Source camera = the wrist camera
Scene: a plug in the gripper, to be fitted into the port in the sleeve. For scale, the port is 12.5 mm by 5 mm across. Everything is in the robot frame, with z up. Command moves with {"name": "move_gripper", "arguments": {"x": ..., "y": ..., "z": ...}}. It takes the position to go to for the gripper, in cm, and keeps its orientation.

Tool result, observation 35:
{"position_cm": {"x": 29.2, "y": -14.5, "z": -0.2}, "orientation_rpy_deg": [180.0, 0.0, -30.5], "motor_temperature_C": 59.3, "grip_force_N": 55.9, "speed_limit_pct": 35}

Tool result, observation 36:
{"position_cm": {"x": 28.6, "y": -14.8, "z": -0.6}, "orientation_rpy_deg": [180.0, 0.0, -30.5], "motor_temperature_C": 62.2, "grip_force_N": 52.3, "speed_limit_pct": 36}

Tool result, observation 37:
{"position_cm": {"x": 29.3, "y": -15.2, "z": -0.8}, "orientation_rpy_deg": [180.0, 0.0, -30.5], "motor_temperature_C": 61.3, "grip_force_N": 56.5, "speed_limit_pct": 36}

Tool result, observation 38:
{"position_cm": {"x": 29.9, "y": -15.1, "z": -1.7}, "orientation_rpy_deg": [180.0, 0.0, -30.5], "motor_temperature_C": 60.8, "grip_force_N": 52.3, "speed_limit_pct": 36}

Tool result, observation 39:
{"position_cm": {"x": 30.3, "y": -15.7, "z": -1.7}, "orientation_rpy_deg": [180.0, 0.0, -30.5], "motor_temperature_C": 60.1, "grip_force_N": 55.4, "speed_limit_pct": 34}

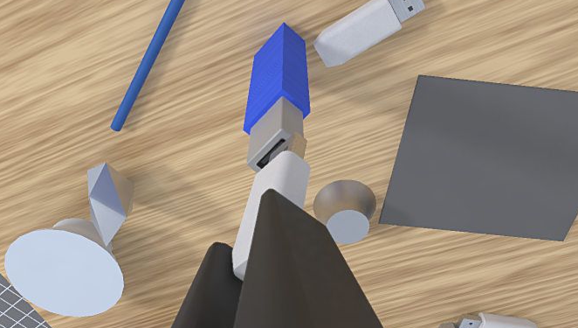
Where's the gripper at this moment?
{"x": 30.3, "y": -15.7, "z": -1.7}

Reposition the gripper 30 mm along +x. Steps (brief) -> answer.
Now at {"x": 30.3, "y": -15.7, "z": -1.7}
Move by {"x": 3.0, "y": 0.0, "z": 0.0}
x: 30.3 + 3.0 = 33.3
y: -15.7 + 0.0 = -15.7
z: -1.7 + 0.0 = -1.7
=> {"name": "move_gripper", "arguments": {"x": 33.3, "y": -15.7, "z": -1.7}}

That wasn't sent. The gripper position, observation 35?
{"x": 29.2, "y": -14.5, "z": -0.2}

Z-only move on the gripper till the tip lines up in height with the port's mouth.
{"name": "move_gripper", "arguments": {"x": 30.3, "y": -15.7, "z": -2.0}}
